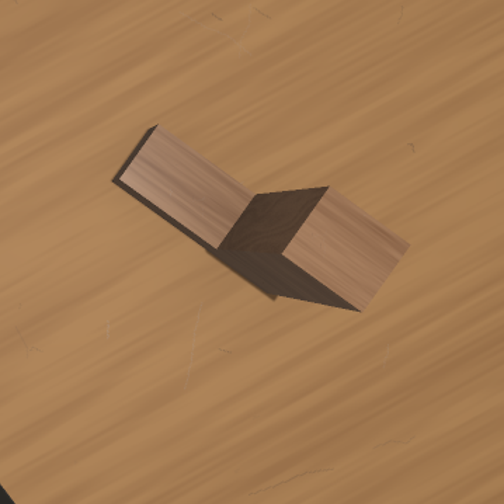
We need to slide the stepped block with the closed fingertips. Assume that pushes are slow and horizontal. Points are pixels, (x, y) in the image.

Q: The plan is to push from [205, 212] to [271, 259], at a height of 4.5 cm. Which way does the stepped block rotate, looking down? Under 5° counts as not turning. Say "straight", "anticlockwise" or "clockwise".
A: anticlockwise
